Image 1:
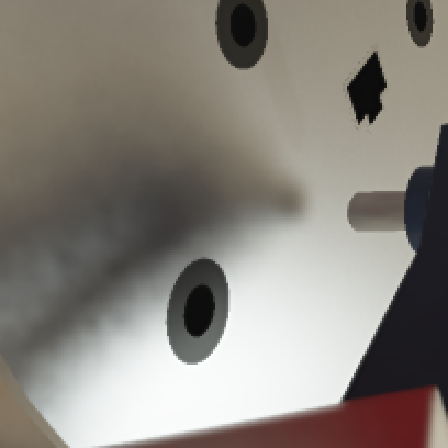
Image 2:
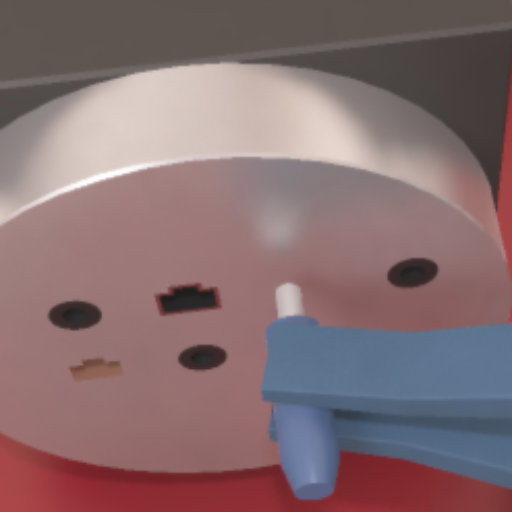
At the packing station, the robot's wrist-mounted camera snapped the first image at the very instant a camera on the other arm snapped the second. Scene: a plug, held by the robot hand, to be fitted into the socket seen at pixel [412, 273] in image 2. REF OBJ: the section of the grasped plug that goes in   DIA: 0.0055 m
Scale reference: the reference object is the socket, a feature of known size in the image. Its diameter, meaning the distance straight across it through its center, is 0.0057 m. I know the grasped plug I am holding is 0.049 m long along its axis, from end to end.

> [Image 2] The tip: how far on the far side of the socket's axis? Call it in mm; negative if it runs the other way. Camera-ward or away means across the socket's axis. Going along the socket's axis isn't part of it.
-9.5
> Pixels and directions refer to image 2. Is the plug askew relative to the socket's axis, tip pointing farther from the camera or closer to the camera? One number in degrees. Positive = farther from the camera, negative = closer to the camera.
0
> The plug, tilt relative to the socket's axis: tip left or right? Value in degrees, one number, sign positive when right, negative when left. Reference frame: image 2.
0
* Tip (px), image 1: [353, 211]
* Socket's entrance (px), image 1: [199, 310]
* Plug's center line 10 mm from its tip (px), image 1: [416, 210]
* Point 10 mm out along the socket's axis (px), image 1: [272, 311]
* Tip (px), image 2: [287, 288]
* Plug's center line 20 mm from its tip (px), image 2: [297, 366]
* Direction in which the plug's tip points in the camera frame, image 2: [-0.14, -0.88, 0.46]
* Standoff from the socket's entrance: 5.1 mm
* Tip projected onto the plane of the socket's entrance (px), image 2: [284, 268]
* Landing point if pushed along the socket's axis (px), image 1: [322, 212]
